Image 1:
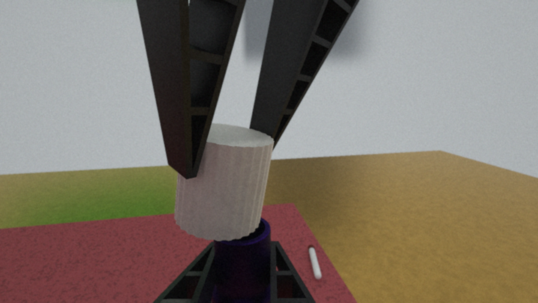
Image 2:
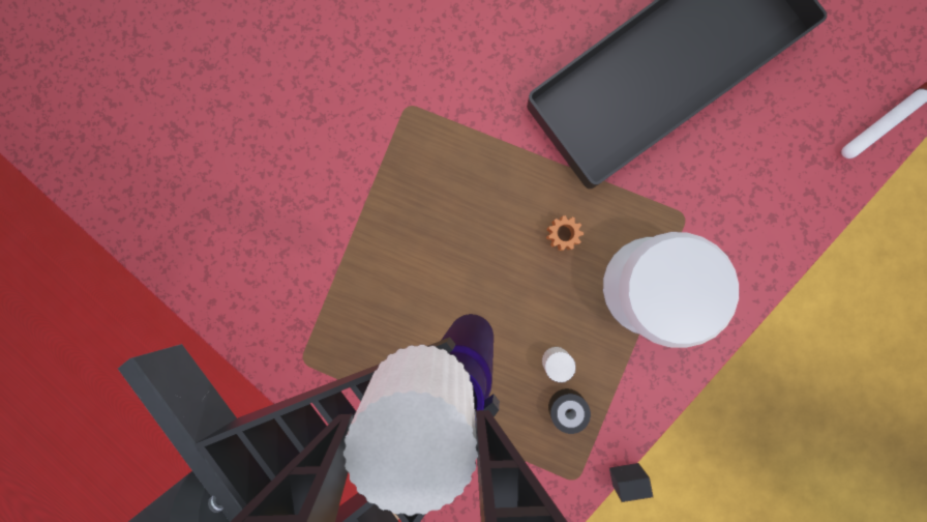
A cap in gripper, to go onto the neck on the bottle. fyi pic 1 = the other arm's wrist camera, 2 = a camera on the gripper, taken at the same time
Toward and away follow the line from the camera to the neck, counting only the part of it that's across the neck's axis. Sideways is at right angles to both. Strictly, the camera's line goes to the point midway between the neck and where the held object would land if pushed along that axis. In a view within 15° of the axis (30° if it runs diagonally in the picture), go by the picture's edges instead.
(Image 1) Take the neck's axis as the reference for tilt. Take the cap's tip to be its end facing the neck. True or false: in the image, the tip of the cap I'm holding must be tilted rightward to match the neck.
True
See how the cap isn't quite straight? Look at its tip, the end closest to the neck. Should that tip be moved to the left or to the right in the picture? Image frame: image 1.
Right
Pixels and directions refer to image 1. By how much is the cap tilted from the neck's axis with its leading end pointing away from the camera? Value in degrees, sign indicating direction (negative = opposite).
3
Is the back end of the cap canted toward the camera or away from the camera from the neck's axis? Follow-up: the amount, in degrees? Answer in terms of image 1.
Toward, 3°
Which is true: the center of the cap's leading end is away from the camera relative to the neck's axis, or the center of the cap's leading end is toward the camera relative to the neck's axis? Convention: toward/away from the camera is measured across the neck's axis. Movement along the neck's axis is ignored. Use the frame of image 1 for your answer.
Toward
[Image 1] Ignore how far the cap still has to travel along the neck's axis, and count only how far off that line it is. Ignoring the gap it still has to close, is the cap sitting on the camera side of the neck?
Yes
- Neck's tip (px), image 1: [242, 227]
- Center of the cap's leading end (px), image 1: [218, 215]
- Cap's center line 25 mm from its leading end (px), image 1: [228, 139]
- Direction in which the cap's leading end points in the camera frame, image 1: [-0.17, 0.95, 0.26]
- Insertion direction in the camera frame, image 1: [0.00, 0.97, 0.24]
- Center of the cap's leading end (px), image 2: [421, 394]
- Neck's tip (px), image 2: [448, 402]
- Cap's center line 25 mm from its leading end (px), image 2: [411, 448]
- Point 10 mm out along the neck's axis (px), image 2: [444, 415]
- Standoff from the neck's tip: 6 mm
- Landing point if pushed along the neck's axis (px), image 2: [424, 388]
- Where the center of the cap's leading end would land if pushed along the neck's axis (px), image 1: [219, 232]
